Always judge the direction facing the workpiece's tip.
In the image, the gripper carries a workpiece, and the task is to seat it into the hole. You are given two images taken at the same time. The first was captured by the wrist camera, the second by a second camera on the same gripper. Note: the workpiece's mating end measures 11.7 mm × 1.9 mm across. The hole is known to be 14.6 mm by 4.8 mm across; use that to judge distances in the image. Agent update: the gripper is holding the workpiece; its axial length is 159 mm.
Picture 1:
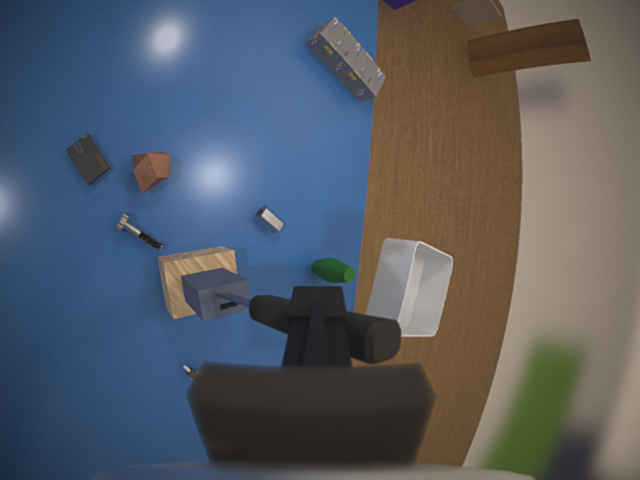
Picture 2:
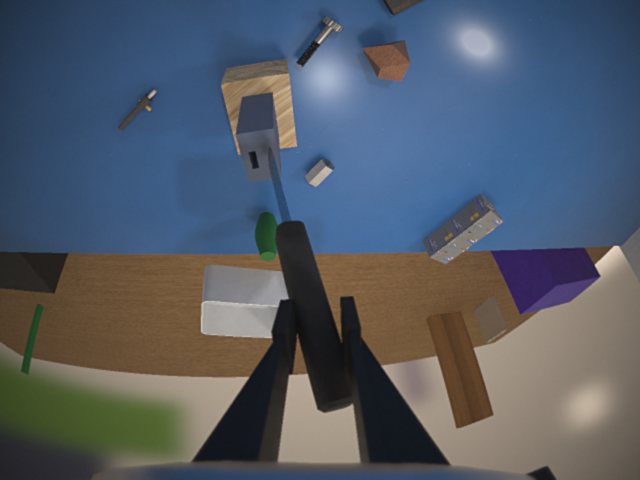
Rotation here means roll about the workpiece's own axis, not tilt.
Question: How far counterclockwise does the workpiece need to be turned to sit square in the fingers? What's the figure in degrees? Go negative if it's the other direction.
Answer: -13

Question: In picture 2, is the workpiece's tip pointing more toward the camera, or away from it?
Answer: Away
